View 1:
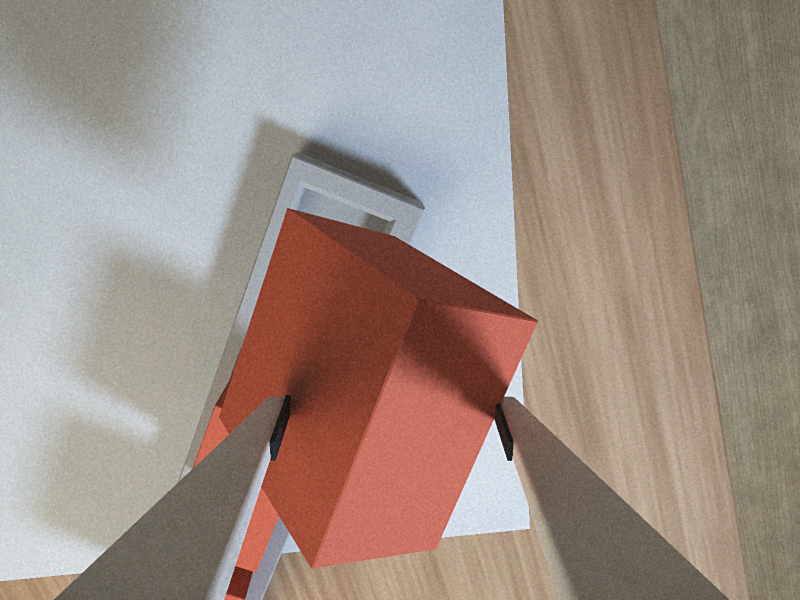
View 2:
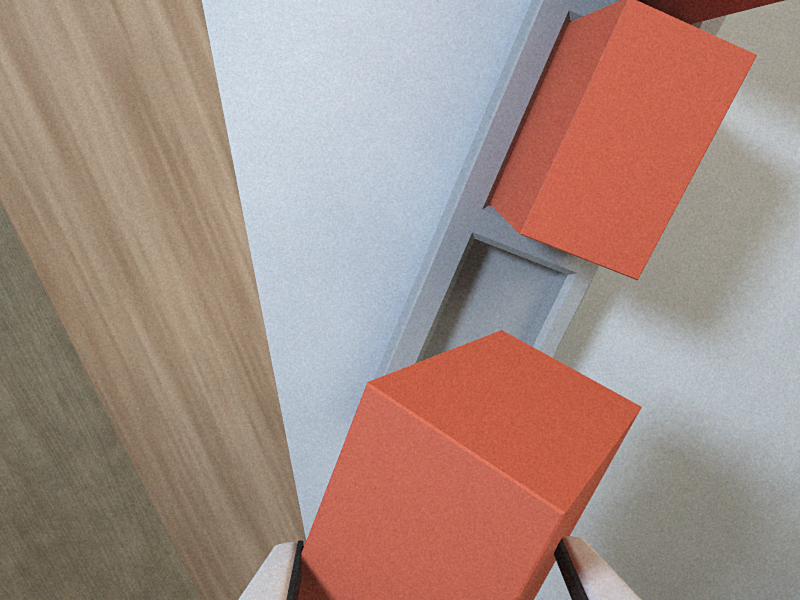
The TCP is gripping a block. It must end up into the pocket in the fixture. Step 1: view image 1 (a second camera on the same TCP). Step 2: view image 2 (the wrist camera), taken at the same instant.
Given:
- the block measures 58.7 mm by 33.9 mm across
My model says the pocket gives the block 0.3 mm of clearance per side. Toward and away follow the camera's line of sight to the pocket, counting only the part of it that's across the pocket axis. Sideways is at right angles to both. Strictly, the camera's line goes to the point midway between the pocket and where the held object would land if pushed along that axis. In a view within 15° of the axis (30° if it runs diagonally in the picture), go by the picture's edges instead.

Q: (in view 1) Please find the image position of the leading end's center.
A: (308, 324)
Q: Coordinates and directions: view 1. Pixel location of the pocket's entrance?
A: (319, 276)
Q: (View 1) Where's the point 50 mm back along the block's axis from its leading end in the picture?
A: (410, 424)
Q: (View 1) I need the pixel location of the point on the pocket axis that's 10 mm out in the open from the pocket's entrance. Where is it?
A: (316, 282)
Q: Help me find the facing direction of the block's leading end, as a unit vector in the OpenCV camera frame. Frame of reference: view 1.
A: [-0.53, -0.40, 0.75]
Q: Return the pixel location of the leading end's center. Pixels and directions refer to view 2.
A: (514, 472)
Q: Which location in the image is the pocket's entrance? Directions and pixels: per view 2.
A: (486, 336)
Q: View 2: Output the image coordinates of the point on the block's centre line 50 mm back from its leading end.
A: (408, 574)
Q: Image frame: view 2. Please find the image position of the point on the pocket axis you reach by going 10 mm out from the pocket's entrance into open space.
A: (491, 347)
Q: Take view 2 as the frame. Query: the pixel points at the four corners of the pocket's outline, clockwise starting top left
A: (475, 239), (569, 276), (496, 423), (408, 392)
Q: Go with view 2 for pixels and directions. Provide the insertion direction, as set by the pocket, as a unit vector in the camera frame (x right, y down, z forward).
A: [-0.01, -0.31, 0.95]
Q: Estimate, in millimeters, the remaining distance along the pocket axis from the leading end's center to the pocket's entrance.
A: 74.4 mm
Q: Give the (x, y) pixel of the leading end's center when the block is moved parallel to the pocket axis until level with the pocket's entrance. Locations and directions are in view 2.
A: (473, 351)
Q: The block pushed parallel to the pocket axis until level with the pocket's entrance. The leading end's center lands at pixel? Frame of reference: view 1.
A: (330, 262)
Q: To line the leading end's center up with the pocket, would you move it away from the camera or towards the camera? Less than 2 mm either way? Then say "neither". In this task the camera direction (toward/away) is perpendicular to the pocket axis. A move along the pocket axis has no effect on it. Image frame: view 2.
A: towards
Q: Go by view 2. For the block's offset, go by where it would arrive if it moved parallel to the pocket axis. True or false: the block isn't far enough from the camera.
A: False
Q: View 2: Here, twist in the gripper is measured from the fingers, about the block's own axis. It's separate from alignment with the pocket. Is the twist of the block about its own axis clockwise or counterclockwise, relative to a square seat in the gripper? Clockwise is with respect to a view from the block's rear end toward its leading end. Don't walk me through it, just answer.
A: clockwise
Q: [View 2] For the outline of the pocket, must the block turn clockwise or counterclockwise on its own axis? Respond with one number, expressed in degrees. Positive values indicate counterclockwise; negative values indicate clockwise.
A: -1.0
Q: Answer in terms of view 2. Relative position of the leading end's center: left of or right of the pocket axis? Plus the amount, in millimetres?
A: left, 6.1 mm
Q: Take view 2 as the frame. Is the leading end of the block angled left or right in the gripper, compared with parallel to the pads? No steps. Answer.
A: right
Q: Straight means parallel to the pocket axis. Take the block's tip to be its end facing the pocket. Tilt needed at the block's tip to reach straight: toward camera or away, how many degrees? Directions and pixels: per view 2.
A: Toward, 22.3°
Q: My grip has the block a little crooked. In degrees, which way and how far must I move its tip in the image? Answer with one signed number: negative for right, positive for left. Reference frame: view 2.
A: 25.5°
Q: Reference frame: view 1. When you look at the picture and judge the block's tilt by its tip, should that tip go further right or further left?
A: The tip should go further right.
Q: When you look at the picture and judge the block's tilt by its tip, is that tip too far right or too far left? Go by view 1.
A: The tip is too far left.
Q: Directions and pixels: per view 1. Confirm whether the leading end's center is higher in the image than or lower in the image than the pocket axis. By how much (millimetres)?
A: higher, 5.5 mm
